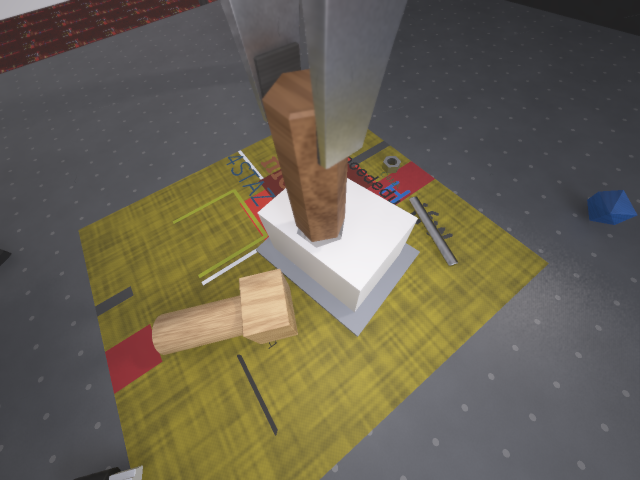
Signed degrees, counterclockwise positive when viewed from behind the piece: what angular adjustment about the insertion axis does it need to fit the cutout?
+9.1
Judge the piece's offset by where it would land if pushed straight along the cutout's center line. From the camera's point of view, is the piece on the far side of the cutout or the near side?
The near side
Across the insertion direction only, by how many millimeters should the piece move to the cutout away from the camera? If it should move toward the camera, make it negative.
+4.2 mm
